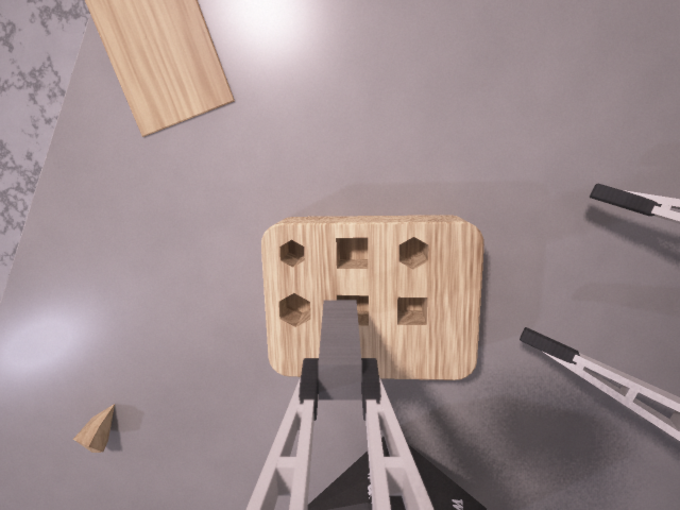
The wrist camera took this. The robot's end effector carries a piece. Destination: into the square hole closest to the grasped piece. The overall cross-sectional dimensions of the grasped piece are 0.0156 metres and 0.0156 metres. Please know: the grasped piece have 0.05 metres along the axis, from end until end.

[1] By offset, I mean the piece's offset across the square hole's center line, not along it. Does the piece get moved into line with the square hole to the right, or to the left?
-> right
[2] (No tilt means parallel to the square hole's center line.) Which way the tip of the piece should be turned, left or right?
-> It should be turned to the right.
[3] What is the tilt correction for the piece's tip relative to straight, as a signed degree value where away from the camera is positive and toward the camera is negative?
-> +7°
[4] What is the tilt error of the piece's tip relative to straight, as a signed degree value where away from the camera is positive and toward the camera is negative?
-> -7°
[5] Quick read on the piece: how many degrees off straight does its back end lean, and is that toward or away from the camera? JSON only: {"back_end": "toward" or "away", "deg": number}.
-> {"back_end": "away", "deg": 7}
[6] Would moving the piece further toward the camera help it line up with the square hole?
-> No
